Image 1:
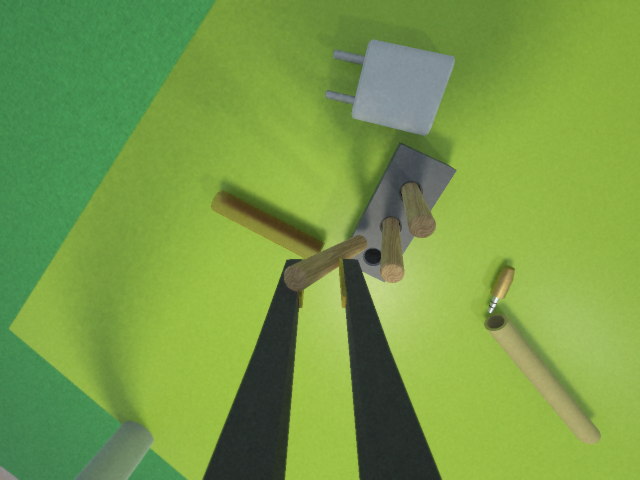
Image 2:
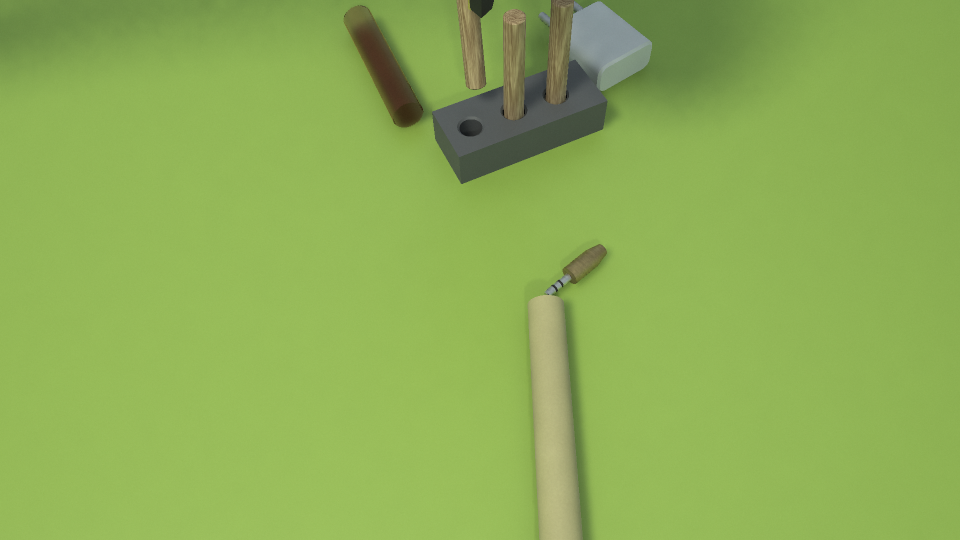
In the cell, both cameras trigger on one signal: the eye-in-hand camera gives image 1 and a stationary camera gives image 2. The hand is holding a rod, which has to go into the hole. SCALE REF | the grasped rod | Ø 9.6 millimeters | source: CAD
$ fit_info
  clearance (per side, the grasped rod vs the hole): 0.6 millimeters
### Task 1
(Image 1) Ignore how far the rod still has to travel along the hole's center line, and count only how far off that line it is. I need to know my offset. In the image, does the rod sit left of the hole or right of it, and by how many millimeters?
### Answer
Left of it, 9 mm
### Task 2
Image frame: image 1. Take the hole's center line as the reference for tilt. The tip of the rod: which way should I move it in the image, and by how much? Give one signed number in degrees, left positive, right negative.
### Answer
15°
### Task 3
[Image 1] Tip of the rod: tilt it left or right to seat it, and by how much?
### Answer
Left by 15°
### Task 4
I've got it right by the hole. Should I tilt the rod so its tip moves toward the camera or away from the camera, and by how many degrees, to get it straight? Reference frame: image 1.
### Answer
Tip toward the camera, 10°
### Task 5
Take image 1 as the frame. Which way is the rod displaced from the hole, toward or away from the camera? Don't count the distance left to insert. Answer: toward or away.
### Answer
toward
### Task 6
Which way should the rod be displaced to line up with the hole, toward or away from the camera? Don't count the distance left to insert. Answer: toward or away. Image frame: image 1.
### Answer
away
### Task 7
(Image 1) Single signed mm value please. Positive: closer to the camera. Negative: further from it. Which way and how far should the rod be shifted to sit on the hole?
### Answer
-13
